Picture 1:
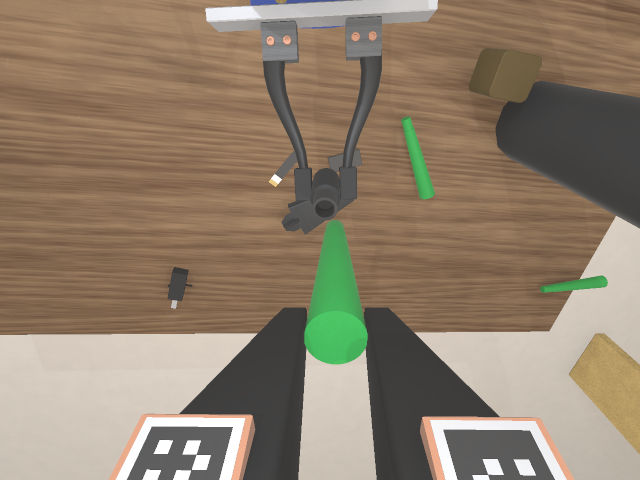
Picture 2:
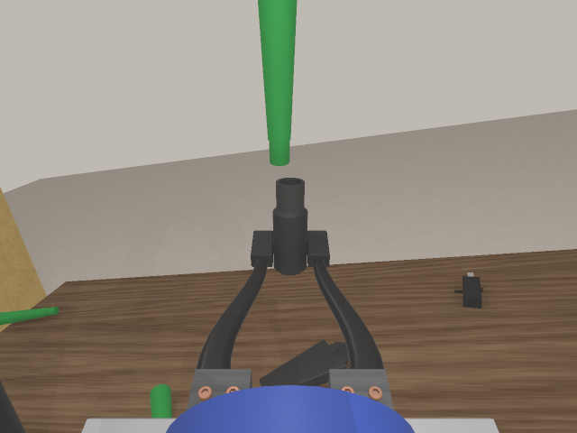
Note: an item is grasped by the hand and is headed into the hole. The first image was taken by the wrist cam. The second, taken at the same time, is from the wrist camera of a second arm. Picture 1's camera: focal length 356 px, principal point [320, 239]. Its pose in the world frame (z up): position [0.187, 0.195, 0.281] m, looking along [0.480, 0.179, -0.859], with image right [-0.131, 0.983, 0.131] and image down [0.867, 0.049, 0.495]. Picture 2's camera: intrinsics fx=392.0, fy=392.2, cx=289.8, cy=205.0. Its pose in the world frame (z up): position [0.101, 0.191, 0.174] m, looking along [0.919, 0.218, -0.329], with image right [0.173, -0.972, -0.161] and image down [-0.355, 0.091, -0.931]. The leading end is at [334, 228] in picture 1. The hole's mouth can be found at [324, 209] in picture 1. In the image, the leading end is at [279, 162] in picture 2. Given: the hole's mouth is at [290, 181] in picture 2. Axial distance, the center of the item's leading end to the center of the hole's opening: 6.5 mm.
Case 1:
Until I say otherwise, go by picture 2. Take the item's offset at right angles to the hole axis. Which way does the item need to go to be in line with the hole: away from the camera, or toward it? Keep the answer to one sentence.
It needs to go toward the camera.
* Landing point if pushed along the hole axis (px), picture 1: [334, 222]
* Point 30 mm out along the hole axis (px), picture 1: [323, 239]
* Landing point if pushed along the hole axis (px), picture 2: [279, 176]

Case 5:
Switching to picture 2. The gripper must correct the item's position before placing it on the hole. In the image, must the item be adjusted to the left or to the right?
To the right

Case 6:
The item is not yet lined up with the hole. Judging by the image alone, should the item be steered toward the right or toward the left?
Toward the right

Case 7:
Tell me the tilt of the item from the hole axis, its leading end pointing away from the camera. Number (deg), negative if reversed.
8

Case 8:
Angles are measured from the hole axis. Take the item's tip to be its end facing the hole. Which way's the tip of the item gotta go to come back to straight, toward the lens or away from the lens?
Toward
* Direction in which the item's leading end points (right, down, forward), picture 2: [0.00, 0.87, 0.49]
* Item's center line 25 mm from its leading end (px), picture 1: [335, 248]
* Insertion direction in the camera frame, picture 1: [0.03, -0.48, 0.88]
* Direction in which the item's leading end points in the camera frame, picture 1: [0.04, -0.35, 0.93]
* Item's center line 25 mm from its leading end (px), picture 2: [278, 103]

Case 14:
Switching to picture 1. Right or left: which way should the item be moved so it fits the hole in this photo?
left

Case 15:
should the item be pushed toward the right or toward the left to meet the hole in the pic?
toward the left
